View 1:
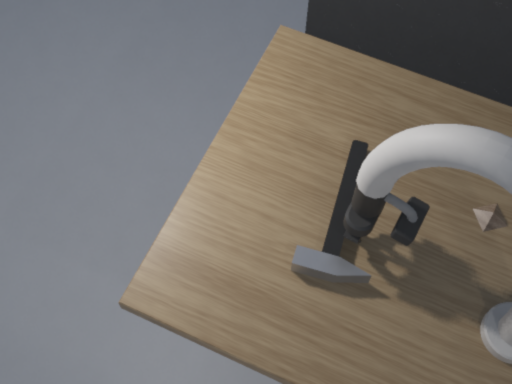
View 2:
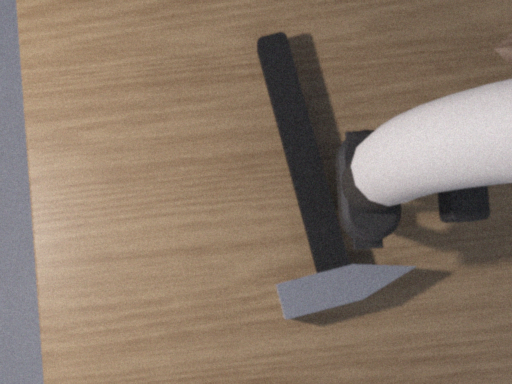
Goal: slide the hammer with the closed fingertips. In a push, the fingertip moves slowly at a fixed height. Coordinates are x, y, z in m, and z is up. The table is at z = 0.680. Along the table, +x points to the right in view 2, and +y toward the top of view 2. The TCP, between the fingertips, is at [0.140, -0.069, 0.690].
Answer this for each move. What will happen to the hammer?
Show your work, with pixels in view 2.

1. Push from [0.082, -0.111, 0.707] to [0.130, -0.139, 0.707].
Center of mass: [330, 272]
Path: [289, 245] to [344, 278]
Looking along the push, its line passes 0.001 m left of the center of mass.
That leaves almost no lever to turn it.
Answer: It slides along with almost no turn.
